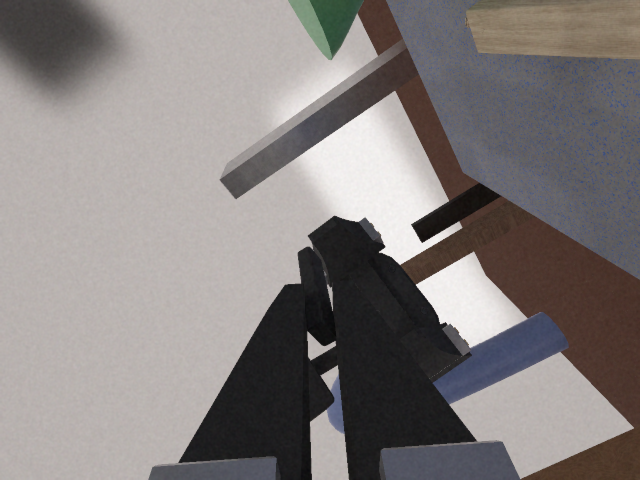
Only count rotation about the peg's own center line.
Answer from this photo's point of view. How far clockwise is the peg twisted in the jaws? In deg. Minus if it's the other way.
-29
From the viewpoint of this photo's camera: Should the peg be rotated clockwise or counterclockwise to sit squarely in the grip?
clockwise
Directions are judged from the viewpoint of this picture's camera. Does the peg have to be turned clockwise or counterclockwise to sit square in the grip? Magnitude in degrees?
29 degrees clockwise
